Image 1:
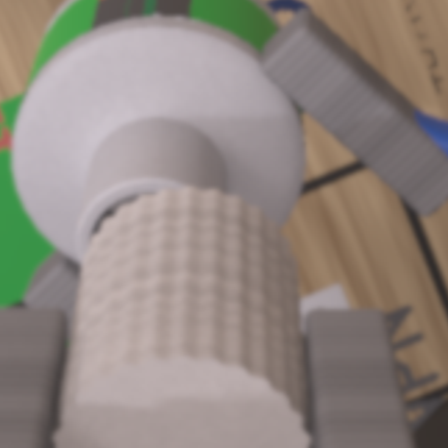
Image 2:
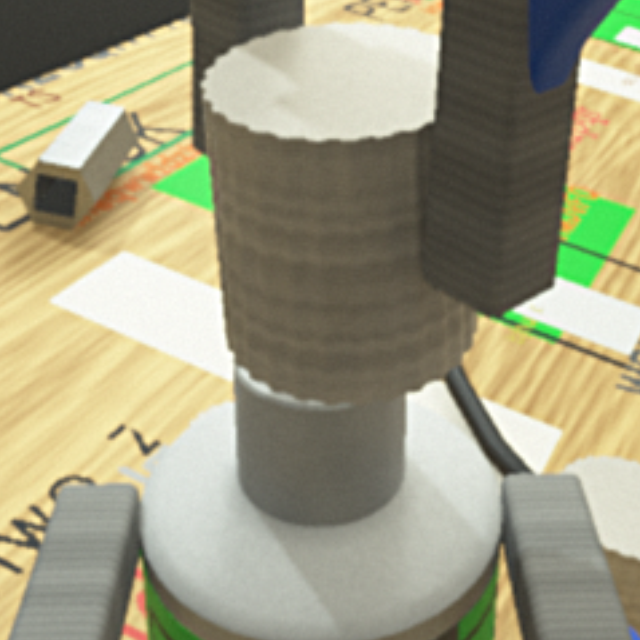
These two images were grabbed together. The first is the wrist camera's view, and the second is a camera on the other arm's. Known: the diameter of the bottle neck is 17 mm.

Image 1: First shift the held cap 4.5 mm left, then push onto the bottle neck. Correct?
No. Swing the held cap's rear end 3° closer to the camera, pivoting on its leading end. Then make that move, and slide it straight on.
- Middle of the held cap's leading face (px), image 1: (190, 278)
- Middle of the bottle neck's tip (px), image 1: (151, 246)
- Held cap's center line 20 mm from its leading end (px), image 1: (183, 416)
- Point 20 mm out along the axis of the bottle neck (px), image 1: (141, 366)
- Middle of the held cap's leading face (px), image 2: (351, 321)
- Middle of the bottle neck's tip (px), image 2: (320, 350)
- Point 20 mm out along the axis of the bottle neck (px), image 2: (319, 167)
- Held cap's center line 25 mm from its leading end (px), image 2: (341, 77)
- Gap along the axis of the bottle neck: 5.7 mm
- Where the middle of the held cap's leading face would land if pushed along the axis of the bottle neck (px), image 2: (350, 372)
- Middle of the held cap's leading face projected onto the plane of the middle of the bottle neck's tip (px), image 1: (191, 247)
